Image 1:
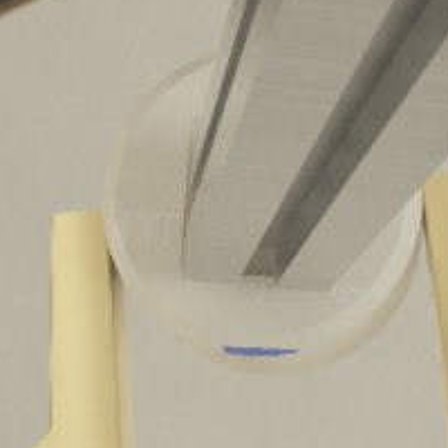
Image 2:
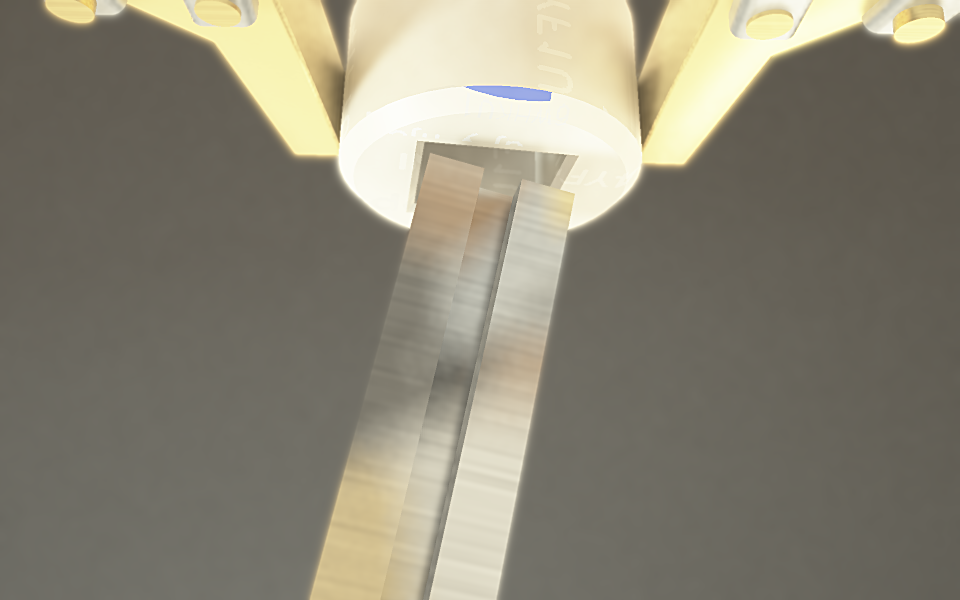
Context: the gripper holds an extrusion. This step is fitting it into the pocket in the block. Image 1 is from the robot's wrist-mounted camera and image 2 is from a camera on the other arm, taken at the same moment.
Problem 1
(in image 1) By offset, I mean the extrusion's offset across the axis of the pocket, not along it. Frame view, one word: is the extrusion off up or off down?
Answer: down

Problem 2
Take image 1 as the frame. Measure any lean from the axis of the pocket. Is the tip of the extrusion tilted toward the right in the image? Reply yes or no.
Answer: no

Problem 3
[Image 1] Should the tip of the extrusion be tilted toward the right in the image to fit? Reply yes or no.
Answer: yes
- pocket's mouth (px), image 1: [265, 197]
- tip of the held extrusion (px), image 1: [260, 215]
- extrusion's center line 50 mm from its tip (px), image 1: [309, 120]
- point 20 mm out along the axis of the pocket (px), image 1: [251, 163]
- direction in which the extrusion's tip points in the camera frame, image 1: [-0.20, 0.19, 0.96]
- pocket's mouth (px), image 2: [485, 186]
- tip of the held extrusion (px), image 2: [489, 205]
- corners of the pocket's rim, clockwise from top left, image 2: [424, 145], [568, 159], [536, 219], [413, 209]
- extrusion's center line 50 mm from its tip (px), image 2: [405, 562]
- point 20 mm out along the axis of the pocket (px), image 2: [484, 311]
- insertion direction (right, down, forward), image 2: [0.01, -0.95, 0.32]
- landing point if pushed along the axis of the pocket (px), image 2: [489, 174]
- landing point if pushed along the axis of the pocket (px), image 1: [263, 222]
